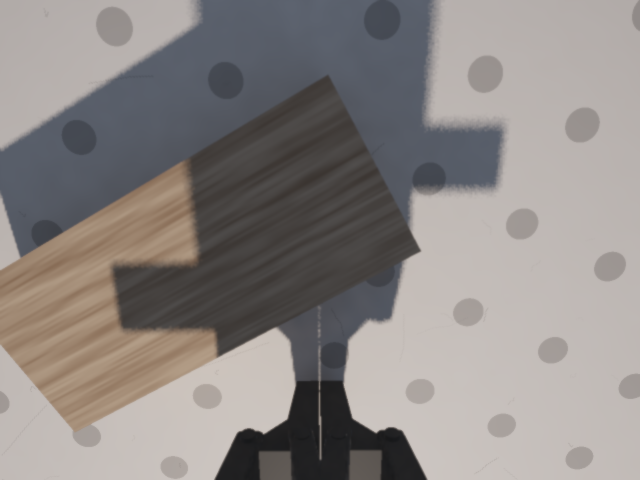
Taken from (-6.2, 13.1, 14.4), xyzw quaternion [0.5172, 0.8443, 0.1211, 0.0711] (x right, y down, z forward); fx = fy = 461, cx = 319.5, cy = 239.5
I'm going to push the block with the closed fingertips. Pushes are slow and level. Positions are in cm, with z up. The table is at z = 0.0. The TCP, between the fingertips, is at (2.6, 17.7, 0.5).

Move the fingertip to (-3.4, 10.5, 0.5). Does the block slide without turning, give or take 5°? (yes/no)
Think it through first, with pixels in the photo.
The push goes from (319, 401) to (196, 154).
In the photo, it goes mostly up.
The center of mass is at (200, 257). Projected to the push's height, it's at (206, 248).
The push's line passes right of the center of mass.
Pushing up, right of the center of mass, turns it counterclockwise.
Answer: no

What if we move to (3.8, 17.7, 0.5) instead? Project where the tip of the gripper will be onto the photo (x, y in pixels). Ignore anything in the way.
(304, 427)

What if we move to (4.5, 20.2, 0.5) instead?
(358, 469)
